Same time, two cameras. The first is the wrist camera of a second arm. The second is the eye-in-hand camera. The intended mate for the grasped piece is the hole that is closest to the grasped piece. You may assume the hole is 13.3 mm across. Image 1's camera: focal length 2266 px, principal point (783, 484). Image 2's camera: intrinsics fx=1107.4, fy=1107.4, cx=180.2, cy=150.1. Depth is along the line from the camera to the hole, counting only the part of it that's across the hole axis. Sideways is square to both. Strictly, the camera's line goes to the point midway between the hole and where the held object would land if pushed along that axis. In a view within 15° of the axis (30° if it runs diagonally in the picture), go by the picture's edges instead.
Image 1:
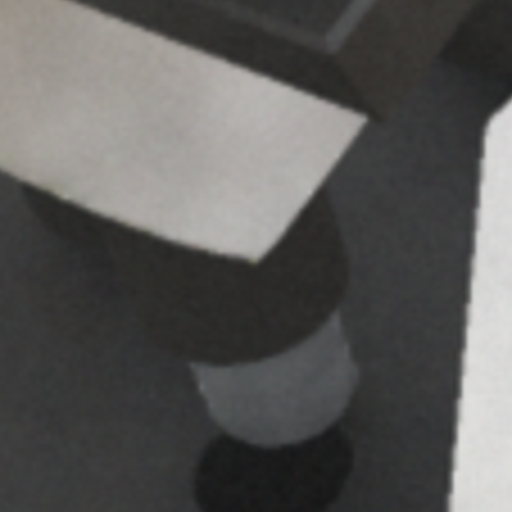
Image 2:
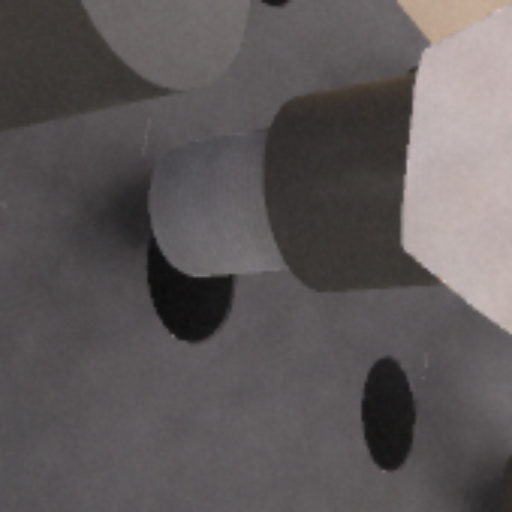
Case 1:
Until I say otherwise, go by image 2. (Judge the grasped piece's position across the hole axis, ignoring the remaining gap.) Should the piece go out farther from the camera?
Yes
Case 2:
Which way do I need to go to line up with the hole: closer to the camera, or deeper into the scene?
Deeper into the scene.
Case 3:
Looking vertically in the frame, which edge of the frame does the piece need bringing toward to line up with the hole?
The bottom edge
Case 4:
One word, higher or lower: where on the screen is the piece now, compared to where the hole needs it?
higher
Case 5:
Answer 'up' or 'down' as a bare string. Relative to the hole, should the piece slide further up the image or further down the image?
down
